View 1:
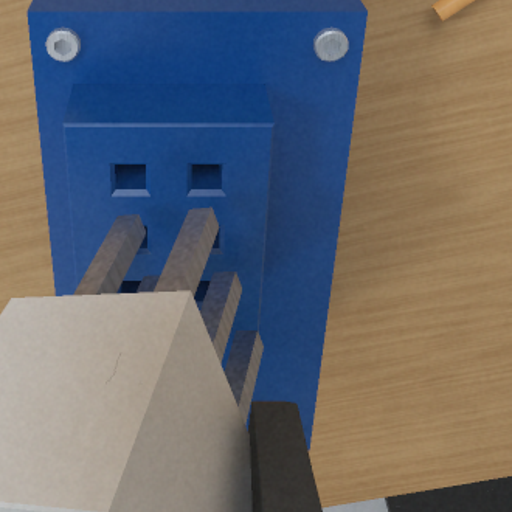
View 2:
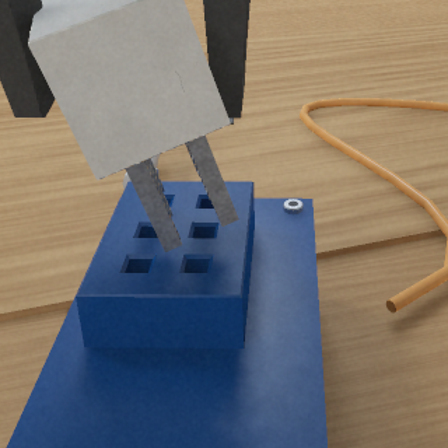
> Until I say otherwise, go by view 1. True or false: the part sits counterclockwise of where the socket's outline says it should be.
True.
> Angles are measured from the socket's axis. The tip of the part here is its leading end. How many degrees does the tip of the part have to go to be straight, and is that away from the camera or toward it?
2°, away from the camera
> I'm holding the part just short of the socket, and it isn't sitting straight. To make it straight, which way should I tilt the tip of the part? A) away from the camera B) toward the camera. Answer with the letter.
A
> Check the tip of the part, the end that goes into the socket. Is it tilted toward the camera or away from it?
Toward the camera
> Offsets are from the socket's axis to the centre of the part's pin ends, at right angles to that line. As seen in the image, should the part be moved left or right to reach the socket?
Left
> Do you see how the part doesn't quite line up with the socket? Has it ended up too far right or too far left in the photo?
It's ended up too far right.
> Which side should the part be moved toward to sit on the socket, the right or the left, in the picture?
left
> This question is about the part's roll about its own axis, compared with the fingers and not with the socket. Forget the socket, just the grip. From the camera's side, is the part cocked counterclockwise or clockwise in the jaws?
counterclockwise
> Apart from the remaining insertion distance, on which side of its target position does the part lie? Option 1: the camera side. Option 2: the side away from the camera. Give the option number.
2
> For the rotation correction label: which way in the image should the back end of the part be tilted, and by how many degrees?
Right, 17°
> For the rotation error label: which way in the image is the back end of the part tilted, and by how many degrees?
Left, 17°
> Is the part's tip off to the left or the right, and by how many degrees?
The right, 17°
